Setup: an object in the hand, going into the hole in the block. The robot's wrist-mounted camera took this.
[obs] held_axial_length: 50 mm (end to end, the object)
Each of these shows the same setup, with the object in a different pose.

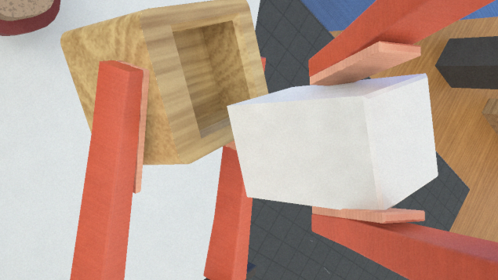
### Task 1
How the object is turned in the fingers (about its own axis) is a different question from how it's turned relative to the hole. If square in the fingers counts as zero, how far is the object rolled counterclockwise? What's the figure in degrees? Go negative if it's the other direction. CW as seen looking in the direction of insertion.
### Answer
18.3

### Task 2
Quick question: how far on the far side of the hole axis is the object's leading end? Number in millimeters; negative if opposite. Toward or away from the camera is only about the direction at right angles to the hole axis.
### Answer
4.9

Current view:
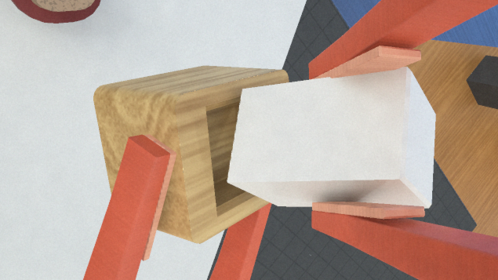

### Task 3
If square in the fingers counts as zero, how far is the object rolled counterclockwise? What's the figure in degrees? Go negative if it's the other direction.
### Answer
-16.6

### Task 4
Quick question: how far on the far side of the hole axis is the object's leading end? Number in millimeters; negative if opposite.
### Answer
0.5

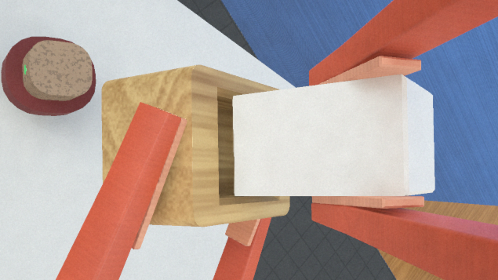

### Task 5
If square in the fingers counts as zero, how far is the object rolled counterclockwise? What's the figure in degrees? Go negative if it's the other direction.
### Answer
0.0

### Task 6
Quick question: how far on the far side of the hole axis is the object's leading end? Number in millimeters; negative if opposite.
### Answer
0.0

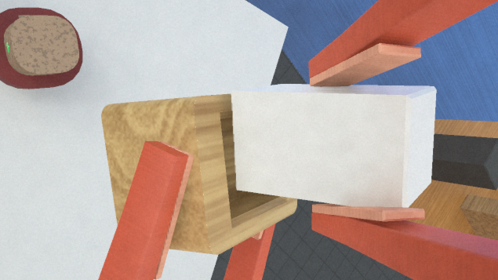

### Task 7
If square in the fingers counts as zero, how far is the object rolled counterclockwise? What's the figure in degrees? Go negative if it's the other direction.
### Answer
13.6

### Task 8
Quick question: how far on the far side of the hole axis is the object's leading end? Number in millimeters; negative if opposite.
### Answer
-1.5

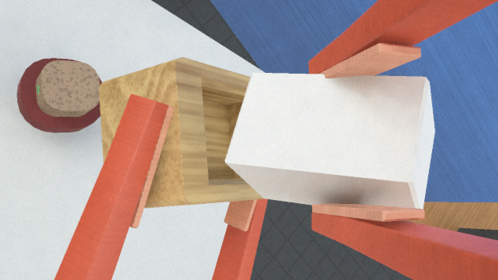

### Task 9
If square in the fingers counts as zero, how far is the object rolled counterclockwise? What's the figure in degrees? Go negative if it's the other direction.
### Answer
-22.2

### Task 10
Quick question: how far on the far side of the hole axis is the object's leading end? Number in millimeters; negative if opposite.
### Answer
-10.4

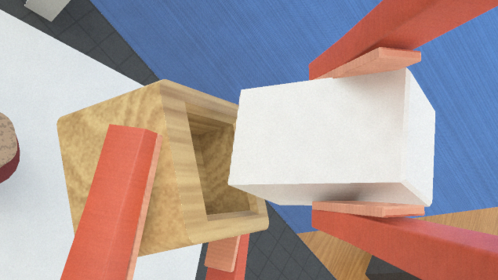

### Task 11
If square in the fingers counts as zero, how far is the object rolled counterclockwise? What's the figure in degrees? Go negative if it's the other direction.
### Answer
-14.4

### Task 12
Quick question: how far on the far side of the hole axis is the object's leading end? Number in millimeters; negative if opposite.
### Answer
6.3

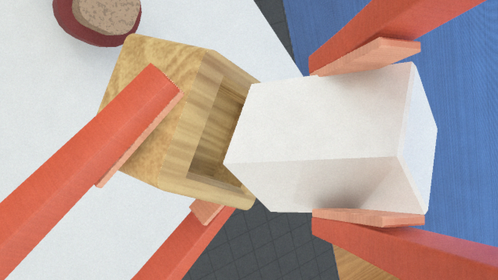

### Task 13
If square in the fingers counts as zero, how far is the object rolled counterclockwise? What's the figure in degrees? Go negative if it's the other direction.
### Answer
-31.2

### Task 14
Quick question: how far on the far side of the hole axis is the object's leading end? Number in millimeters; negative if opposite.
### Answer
-5.5

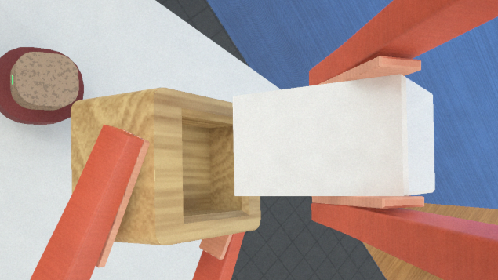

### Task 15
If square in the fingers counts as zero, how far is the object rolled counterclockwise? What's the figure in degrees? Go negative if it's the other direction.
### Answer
0.0

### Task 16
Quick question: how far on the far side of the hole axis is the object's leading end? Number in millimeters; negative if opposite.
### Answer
3.0
